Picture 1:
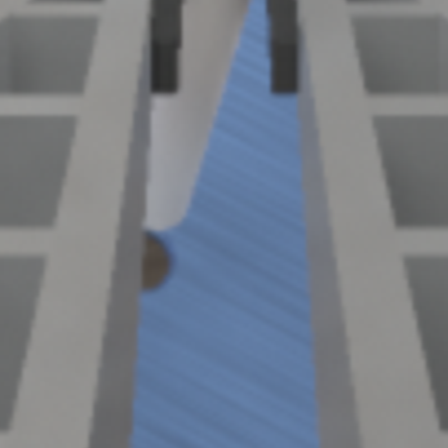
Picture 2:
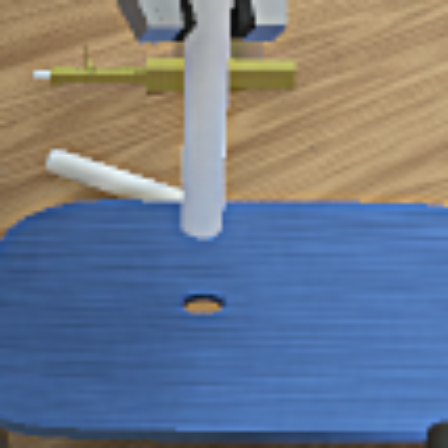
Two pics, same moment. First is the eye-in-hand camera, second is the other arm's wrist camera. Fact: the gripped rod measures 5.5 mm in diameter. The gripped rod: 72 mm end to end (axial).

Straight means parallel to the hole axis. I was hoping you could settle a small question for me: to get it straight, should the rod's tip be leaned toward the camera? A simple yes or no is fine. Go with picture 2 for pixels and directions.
Yes

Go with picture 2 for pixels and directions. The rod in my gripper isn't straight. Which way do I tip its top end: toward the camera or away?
Away from the camera.

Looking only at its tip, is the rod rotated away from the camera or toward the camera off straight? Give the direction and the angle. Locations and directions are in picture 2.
Away from the camera, 9°

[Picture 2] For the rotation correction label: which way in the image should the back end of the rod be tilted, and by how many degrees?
Left, 2°
